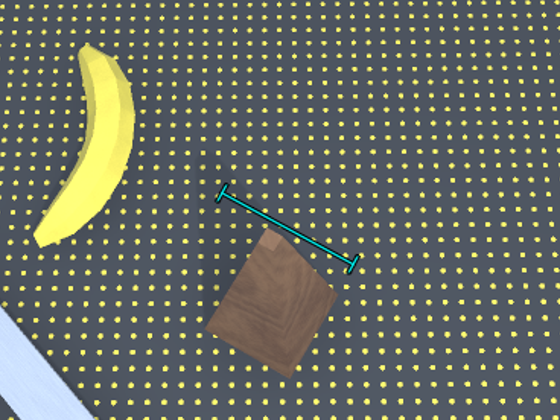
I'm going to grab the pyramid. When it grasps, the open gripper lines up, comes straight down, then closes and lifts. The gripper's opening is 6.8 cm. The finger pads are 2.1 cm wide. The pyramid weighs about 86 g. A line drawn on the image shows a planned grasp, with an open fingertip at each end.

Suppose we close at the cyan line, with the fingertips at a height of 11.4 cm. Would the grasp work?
Yes.
